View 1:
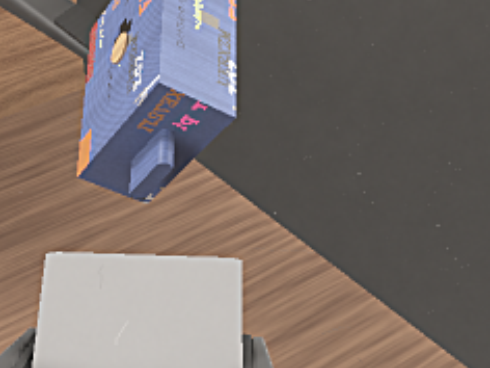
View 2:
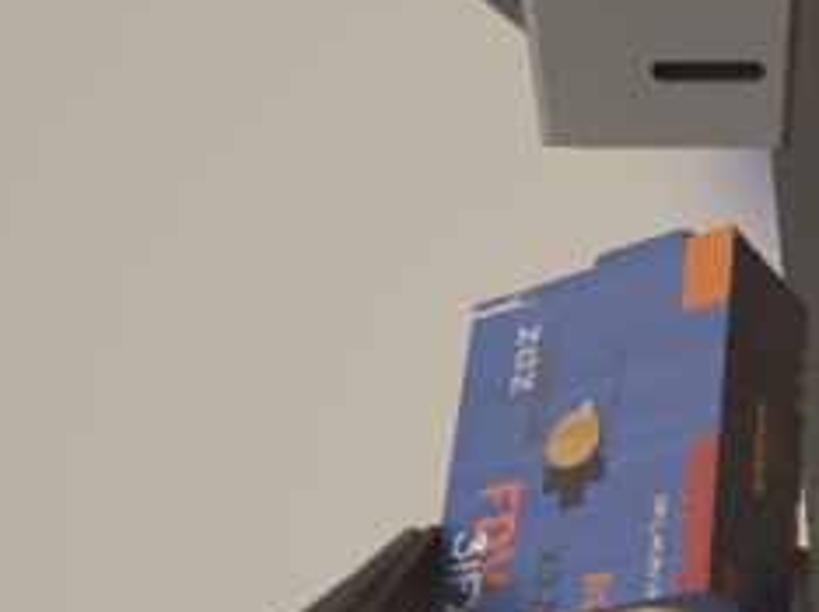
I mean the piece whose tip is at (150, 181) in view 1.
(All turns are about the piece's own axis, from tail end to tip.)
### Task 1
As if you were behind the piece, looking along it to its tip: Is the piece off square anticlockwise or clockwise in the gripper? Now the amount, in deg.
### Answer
Anticlockwise, 31 degrees

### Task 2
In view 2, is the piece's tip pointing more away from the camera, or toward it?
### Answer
Away

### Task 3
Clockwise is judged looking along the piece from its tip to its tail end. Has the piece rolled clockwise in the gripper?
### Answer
Yes

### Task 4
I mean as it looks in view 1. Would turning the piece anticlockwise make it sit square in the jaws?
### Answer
Yes

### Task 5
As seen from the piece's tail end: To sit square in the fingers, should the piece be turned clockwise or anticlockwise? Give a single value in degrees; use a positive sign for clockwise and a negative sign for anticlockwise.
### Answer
31
